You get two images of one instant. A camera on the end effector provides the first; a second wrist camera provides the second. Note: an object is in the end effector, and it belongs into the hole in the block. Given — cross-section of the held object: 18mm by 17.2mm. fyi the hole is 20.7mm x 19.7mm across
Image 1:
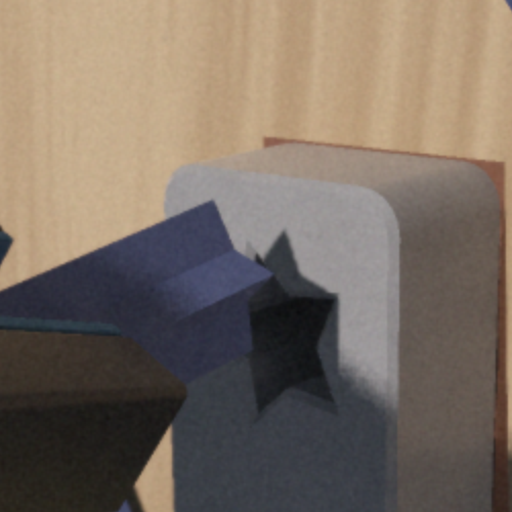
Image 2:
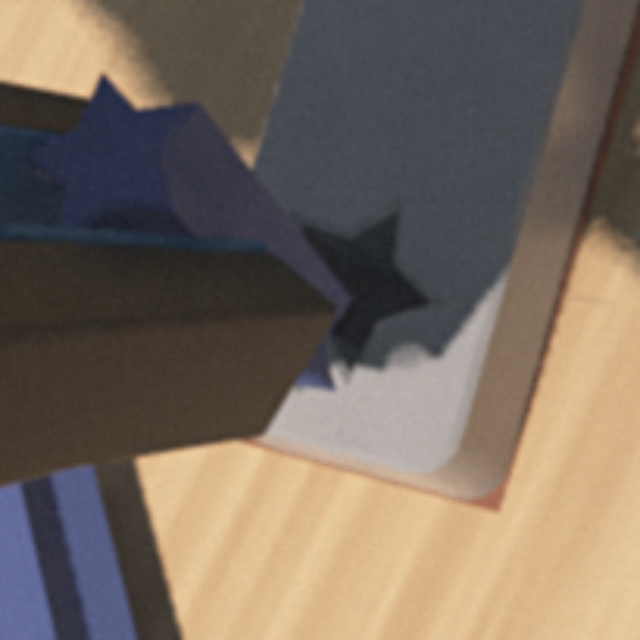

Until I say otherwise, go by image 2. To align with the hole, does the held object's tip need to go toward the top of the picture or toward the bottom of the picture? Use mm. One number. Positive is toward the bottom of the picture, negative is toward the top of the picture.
-9.5

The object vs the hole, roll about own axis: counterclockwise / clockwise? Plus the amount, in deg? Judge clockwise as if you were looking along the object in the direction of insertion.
Clockwise, 25.3 deg

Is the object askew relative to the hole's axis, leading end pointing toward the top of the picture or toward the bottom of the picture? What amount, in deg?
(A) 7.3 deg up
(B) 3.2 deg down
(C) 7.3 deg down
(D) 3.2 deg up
C

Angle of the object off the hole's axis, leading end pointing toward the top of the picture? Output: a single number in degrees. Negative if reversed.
-7.3

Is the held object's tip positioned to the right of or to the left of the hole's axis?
Left

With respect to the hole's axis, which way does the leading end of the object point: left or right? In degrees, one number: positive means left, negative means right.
3.8

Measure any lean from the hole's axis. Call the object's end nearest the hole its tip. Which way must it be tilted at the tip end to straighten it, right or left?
right
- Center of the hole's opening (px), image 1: (272, 340)
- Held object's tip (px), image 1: (219, 274)
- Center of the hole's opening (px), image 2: (347, 283)
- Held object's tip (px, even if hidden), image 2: (282, 344)
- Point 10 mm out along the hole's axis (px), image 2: (315, 260)
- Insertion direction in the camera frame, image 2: [0.43, 0.27, 0.86]
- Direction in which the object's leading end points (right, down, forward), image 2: [0.37, 0.39, 0.84]
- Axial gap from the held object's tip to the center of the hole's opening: 10.1 mm
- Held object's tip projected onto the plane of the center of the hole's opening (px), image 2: (316, 363)
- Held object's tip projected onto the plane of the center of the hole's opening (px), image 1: (277, 258)
